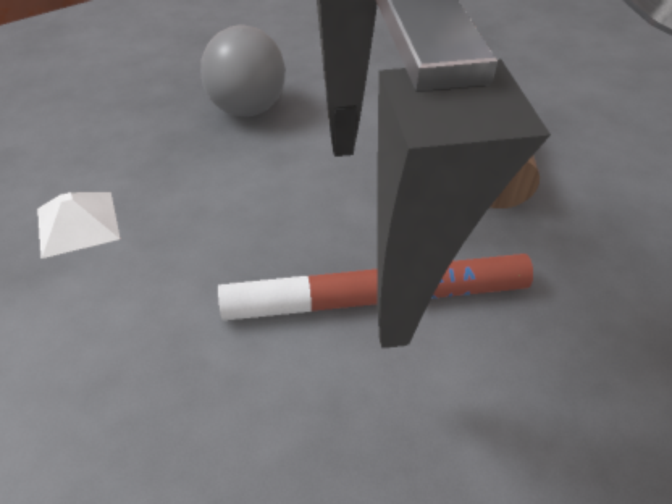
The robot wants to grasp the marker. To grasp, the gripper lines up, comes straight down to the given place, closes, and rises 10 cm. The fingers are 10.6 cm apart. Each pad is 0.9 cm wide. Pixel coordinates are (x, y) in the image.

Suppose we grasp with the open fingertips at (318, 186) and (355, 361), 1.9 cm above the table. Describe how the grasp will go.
The fingers miss it, and close on air.
